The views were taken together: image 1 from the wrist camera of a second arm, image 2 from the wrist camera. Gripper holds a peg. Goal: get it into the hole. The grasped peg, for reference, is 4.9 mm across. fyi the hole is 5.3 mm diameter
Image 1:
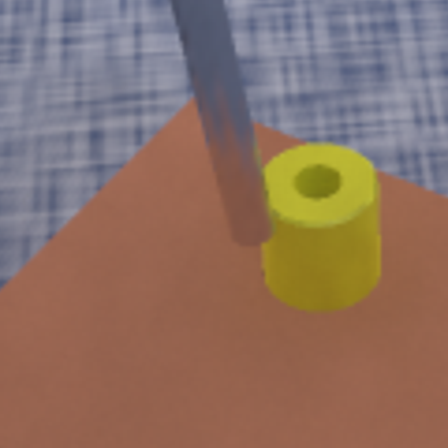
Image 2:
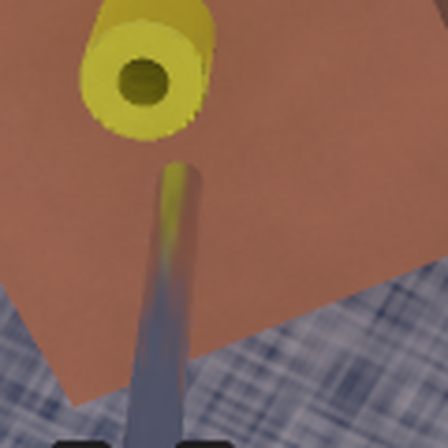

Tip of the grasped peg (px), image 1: [252, 229]
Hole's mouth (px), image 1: [317, 181]
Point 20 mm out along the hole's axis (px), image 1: [309, 39]
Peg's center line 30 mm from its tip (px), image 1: [202, 22]
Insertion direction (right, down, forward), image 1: [-0.03, 0.75, 0.66]
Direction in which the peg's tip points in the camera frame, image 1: [0.06, 0.69, 0.72]
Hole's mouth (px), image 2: [143, 82]
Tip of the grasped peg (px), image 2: [180, 182]
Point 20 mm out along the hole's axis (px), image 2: [123, 165]
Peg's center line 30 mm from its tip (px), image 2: [161, 362]
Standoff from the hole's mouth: 1.8 mm
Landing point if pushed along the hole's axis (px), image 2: [181, 174]
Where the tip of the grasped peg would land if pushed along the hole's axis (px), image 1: [253, 241]

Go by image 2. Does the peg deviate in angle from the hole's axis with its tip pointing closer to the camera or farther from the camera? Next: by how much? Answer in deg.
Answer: Closer, 6°

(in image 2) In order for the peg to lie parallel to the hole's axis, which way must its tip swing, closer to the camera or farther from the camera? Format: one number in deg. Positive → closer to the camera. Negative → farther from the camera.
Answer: -6

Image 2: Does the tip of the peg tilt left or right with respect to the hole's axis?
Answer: Left

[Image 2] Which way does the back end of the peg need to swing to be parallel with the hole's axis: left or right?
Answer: Left

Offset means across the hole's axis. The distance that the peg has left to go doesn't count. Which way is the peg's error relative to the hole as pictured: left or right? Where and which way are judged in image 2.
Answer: Right

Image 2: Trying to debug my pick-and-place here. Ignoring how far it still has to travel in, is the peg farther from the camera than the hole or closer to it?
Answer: Farther
